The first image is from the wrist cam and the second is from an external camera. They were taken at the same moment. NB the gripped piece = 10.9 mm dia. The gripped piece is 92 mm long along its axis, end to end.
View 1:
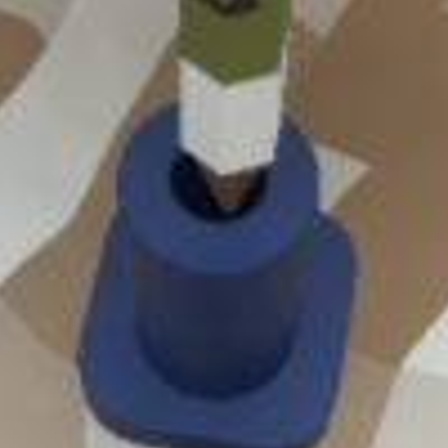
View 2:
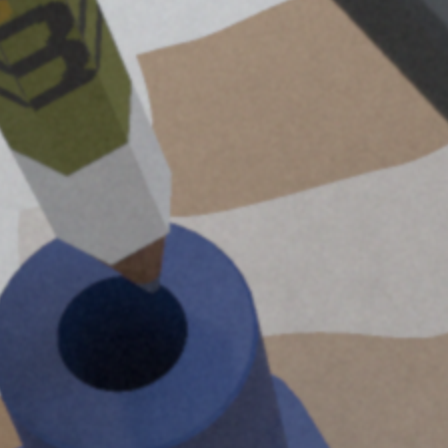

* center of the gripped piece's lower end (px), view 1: (228, 208)
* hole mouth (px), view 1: (218, 178)
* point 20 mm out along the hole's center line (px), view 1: (220, 88)
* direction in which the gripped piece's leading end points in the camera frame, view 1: [-0.07, 0.68, 0.73]
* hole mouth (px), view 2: (122, 333)
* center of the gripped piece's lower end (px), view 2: (152, 286)
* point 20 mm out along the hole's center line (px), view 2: (83, 218)
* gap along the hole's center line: 1.4 mm
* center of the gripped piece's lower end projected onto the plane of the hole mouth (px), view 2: (155, 294)
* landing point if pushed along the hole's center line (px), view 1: (228, 213)
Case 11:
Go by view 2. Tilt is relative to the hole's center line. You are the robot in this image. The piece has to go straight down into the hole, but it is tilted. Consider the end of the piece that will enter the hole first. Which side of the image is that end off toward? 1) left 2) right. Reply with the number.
2
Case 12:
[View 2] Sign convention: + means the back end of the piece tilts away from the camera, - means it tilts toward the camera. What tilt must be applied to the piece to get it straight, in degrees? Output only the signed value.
+2
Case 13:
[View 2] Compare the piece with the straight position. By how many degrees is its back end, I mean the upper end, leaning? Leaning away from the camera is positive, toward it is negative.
-2°
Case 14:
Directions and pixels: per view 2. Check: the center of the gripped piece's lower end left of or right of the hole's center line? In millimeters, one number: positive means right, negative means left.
3.8
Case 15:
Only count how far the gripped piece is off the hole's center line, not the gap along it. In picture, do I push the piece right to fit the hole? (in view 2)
No
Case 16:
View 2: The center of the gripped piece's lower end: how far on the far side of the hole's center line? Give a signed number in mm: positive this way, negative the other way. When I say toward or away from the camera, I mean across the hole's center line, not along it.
2.8
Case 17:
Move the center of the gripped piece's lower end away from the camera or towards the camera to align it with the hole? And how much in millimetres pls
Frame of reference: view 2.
2.8 mm towards
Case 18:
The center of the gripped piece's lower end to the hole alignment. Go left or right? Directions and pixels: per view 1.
left
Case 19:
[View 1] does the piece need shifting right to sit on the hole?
no
